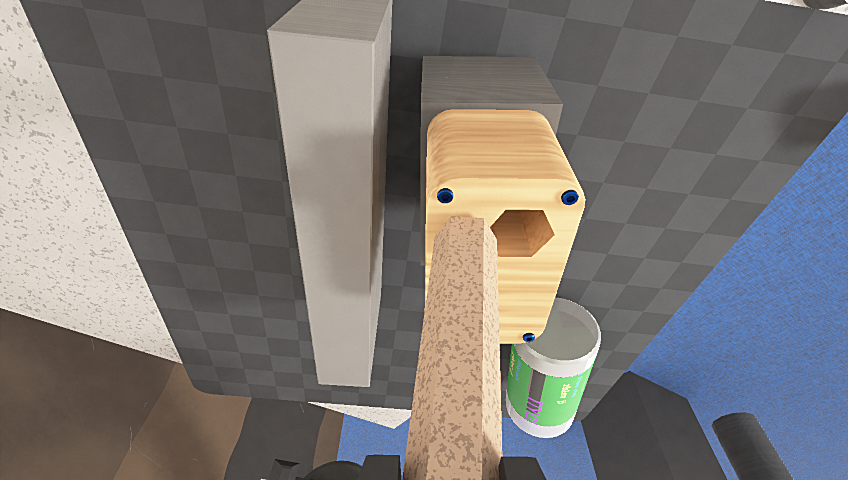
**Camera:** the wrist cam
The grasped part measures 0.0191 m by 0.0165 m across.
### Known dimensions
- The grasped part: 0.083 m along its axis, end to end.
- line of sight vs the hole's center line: 42 degrees
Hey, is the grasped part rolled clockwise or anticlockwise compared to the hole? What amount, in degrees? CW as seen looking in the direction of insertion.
0 degrees
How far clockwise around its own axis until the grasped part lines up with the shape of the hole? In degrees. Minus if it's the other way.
0
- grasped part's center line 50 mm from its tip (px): [457, 390]
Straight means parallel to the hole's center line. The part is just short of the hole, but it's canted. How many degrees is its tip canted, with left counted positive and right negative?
-6°
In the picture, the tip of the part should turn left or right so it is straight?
left
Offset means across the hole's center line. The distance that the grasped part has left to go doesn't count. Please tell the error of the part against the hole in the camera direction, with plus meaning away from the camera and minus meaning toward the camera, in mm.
-4.1 mm
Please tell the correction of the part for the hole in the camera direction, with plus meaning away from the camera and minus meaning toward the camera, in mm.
+4.1 mm
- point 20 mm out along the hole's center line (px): [531, 281]
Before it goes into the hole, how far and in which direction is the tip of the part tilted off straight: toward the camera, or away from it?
2° toward the camera
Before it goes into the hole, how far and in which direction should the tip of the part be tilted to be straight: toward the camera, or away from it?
2° away from the camera
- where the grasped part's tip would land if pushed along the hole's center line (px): [465, 233]
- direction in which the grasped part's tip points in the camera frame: [0.11, -0.69, 0.71]
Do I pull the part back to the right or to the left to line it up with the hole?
right
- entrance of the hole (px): [519, 234]
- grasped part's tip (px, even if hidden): [465, 235]
